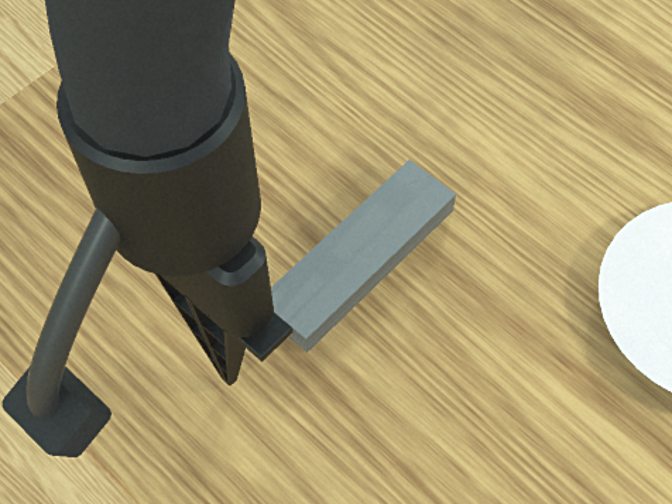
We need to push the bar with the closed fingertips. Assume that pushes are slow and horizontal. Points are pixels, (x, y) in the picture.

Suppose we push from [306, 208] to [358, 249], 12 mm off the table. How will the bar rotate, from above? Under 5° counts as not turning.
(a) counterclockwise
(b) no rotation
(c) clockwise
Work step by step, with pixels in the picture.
In the picture, it goes mostly right.
The center of mass is at [359, 253].
The push's line passes through the center of mass.
Pushing right, through the center of mass, slides it with almost no turn.
Answer: b
